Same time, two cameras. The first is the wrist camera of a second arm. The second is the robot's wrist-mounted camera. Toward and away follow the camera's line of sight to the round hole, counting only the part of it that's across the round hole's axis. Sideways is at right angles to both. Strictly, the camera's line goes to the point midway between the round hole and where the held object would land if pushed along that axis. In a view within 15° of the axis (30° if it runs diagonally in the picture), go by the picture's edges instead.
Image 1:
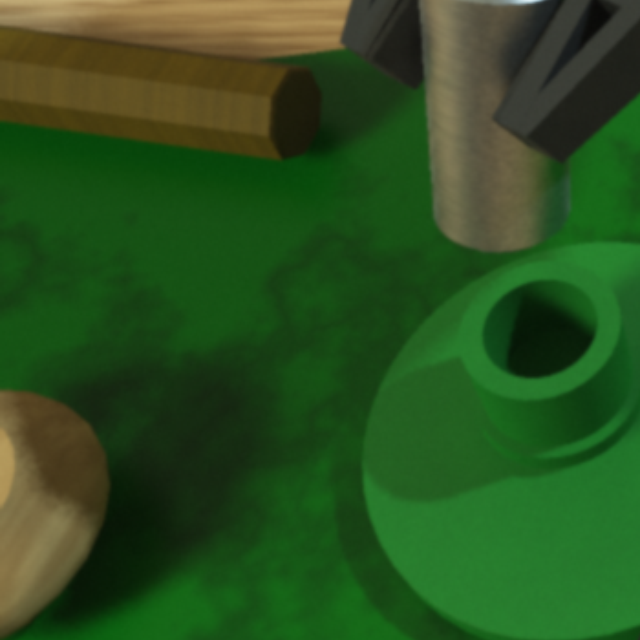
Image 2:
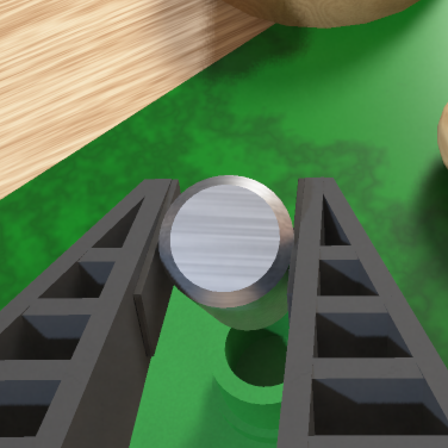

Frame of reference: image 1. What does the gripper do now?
Tilt the grasped cylinder's back end 13 degrees left and 14 degrees towards the camera, pivoting on its bottom. Then slide it straight in.
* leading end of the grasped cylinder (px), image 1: (503, 220)
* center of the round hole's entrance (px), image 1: (540, 327)
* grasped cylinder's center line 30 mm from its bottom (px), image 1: (498, 44)
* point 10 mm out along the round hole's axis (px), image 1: (529, 297)
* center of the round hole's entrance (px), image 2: (267, 345)
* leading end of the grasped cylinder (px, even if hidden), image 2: (250, 281)
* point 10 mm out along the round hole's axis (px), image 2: (262, 327)
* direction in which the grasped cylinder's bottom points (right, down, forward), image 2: [-0.03, 0.26, 0.97]
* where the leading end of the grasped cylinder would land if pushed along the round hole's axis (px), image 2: (266, 345)
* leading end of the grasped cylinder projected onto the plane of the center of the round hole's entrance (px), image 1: (540, 327)
